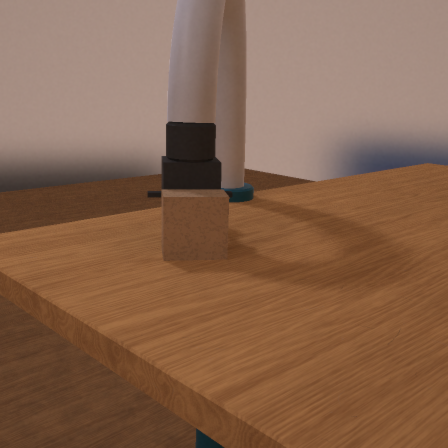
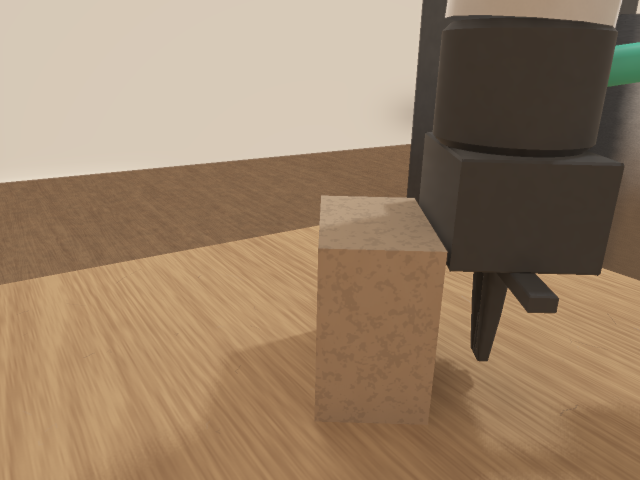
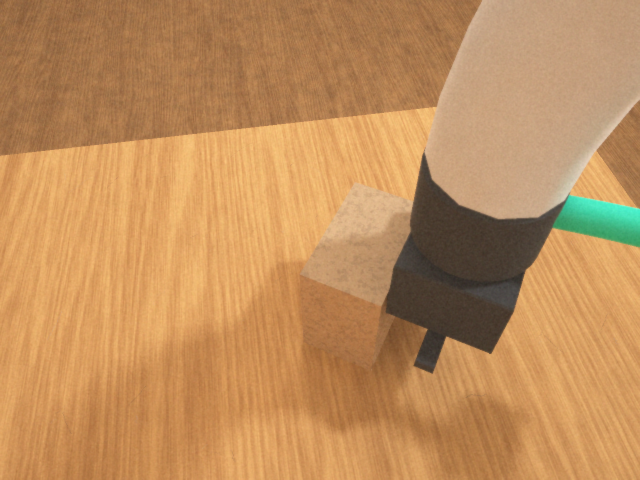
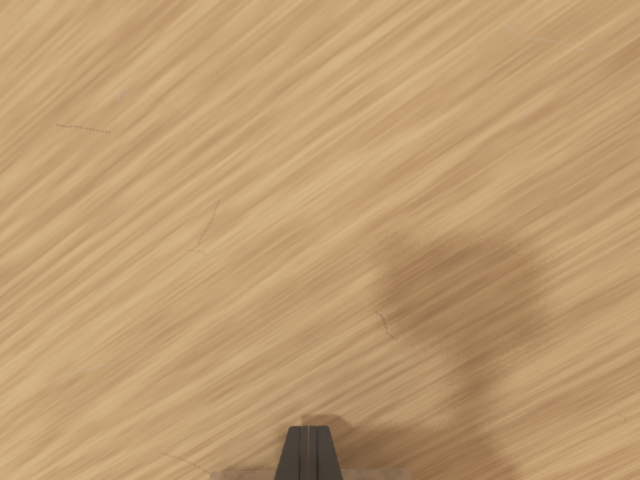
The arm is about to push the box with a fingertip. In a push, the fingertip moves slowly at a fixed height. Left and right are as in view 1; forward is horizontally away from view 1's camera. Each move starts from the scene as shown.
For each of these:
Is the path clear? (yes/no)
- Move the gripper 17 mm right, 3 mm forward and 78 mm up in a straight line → yes
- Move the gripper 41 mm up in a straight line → yes
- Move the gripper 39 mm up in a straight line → yes
